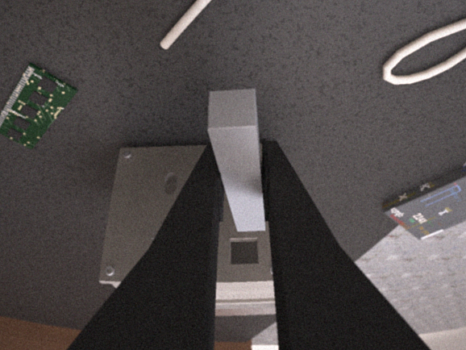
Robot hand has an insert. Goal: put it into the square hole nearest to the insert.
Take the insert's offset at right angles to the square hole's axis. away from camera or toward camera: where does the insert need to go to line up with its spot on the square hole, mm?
toward camera, 2.4 mm
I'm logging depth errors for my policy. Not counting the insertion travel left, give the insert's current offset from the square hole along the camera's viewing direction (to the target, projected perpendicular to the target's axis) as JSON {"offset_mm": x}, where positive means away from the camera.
{"offset_mm": 2.4}
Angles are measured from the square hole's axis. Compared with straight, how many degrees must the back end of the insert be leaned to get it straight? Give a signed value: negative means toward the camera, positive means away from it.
+8°
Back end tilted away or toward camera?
toward
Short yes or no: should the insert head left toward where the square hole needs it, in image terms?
Yes
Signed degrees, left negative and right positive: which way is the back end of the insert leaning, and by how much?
-3°
